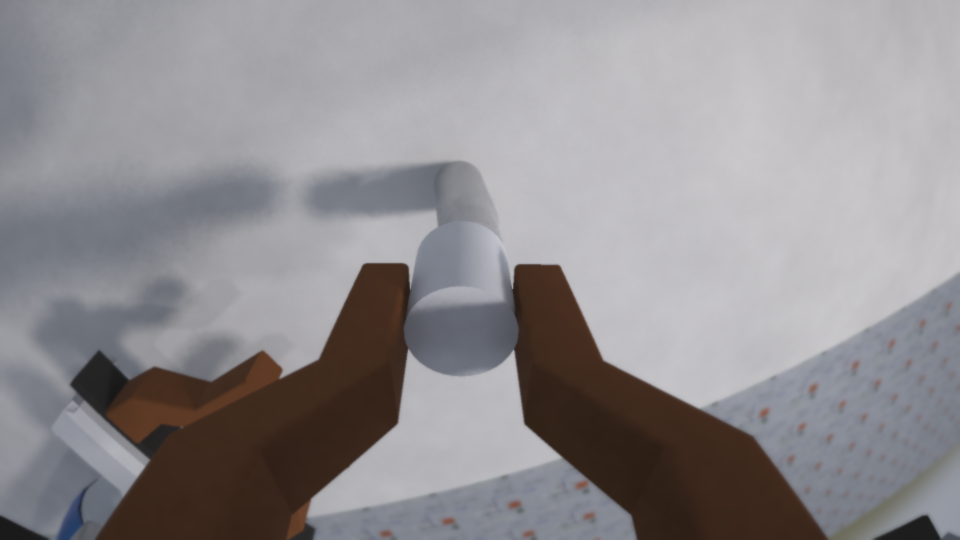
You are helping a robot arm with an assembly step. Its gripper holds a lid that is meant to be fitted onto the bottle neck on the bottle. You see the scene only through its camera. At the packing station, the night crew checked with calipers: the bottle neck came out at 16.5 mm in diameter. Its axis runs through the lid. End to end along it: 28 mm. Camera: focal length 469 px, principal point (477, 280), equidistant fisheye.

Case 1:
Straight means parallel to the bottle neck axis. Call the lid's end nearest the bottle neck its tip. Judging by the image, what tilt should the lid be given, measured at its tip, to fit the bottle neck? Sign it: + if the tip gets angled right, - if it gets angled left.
-5.5°

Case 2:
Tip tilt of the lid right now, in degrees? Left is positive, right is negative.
-5.5°

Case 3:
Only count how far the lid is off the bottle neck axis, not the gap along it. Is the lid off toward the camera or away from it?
toward

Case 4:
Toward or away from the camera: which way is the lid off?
Toward the camera

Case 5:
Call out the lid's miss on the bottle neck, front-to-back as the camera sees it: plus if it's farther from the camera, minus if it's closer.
-6.6 mm

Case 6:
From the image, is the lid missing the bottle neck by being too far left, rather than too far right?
Yes

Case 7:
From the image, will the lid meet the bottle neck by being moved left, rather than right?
No
